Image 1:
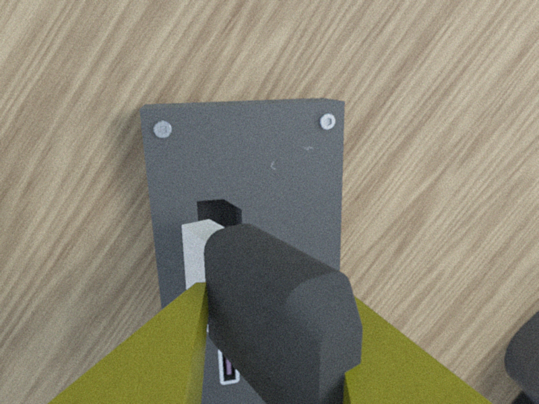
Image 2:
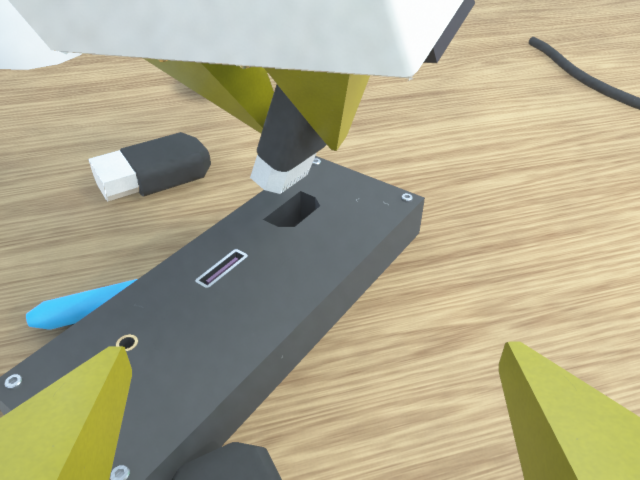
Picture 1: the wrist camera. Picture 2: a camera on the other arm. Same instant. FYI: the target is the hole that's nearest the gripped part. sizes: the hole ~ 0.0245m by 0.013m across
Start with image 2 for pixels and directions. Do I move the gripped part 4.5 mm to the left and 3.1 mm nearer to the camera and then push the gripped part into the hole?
No. That move goes the wrong way. Swing the gripped part's back end 16° to the left and 14° further from the camera, pivoting on its tip. Shift the gripped part 4.5 mm to the right and 3.1 mm nearer to the camera. Then push it straight in.
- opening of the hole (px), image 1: x=221, y=238
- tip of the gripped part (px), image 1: x=206, y=262
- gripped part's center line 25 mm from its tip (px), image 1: x=255, y=302
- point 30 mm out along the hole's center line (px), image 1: x=233, y=284
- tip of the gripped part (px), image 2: x=282, y=174
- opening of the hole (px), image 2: x=294, y=210
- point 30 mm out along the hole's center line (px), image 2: x=292, y=144
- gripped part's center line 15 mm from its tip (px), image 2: x=292, y=147
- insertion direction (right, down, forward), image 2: [-0.01, 0.77, 0.64]
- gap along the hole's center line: 15.2 mm
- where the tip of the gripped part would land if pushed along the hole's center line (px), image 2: x=283, y=206
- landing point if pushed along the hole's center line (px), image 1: x=203, y=241
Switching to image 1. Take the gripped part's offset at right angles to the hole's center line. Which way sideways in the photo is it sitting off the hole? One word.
left
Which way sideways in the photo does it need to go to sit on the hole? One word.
right
